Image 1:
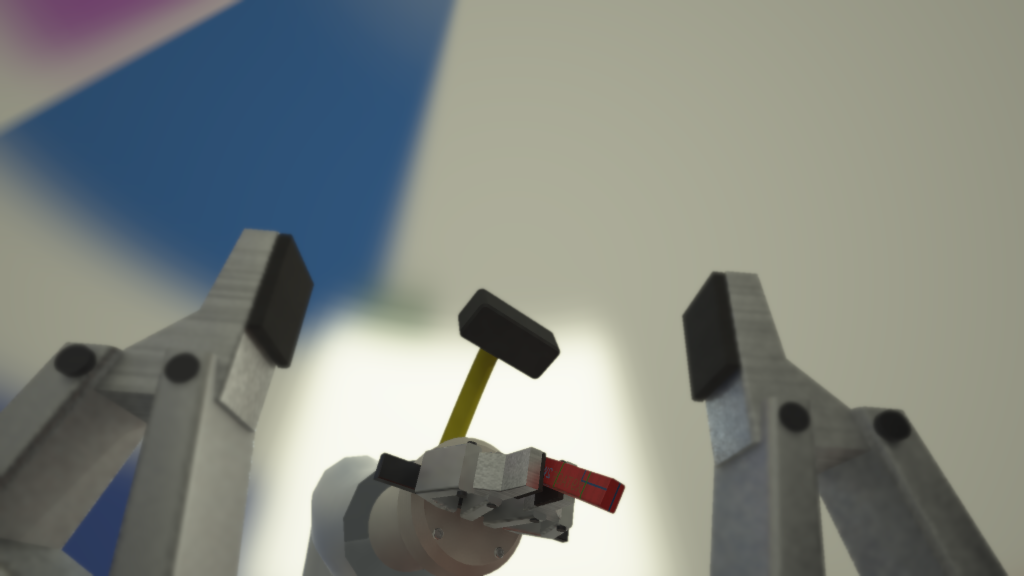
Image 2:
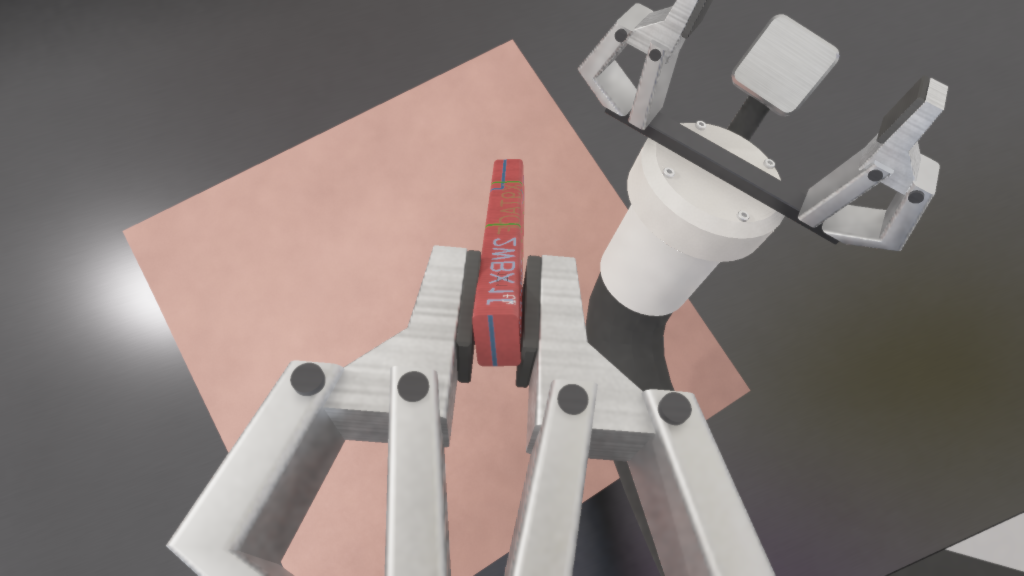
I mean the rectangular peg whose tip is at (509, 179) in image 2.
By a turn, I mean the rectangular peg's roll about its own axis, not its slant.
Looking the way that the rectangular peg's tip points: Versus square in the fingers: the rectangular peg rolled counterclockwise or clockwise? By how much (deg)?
8 deg counterclockwise
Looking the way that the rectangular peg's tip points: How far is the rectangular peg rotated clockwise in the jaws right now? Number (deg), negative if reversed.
-8
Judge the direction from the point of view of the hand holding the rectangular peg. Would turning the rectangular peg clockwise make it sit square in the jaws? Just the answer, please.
Yes
